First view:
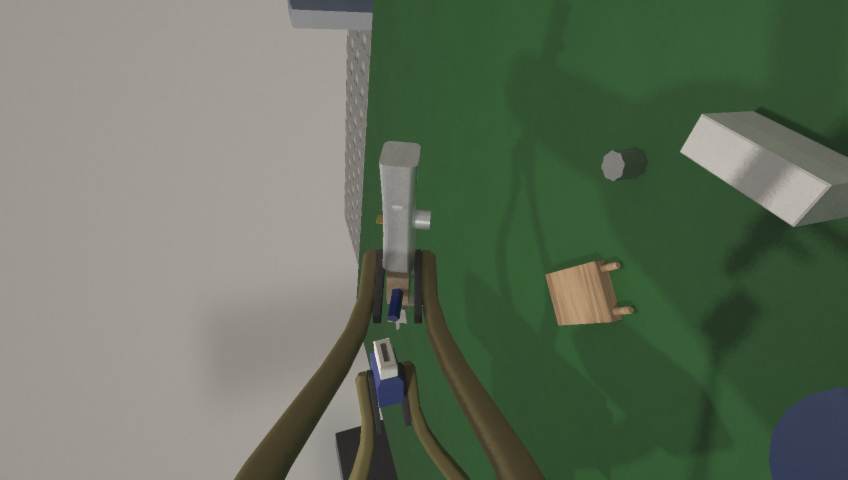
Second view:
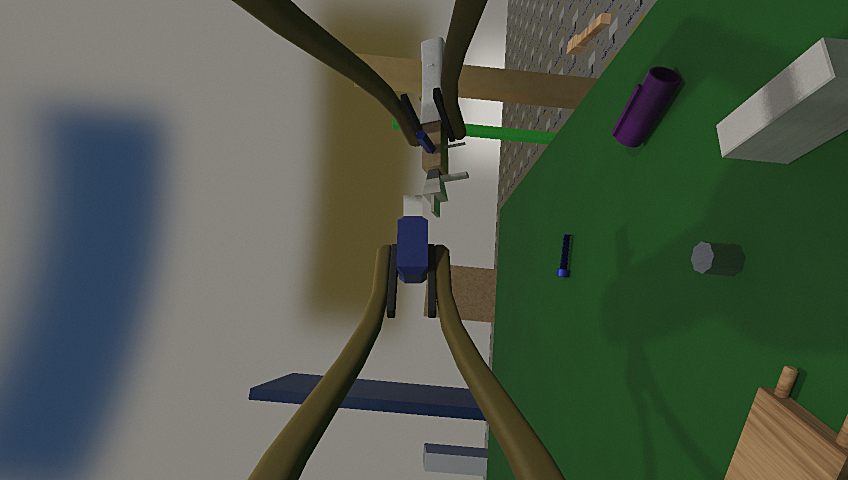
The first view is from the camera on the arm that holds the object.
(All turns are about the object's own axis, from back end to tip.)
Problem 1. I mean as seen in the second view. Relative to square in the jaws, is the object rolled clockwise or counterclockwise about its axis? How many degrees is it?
5.4° counterclockwise
